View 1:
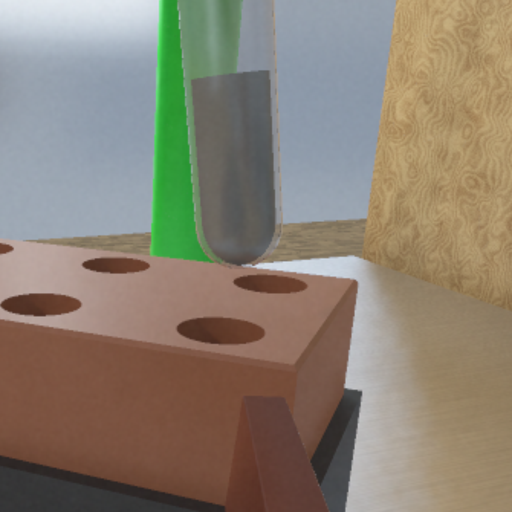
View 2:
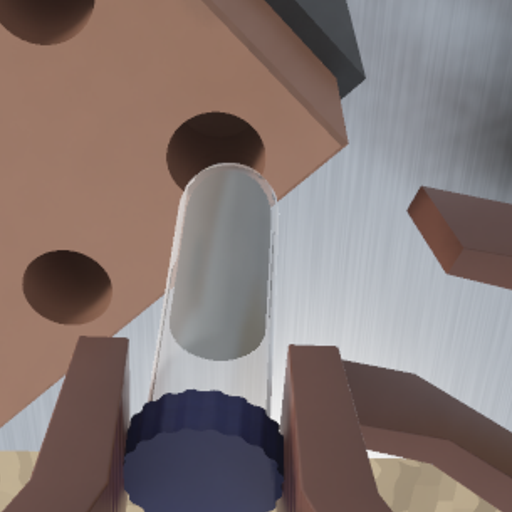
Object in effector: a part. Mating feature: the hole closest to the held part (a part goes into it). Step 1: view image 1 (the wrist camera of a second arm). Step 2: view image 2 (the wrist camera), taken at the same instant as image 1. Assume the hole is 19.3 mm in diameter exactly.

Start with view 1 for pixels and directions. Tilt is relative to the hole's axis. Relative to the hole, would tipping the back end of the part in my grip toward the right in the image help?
Yes
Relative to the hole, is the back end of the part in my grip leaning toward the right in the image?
No
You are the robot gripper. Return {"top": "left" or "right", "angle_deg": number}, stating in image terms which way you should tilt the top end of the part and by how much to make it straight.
{"top": "right", "angle_deg": 7.6}
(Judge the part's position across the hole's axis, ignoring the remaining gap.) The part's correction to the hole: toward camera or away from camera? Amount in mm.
Away from camera, 1.7 mm.
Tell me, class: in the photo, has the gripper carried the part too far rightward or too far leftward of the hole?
It has carried it too far rightward.
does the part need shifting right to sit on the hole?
no
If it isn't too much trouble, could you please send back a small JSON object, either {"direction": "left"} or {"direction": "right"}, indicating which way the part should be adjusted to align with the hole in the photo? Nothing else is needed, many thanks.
{"direction": "left"}
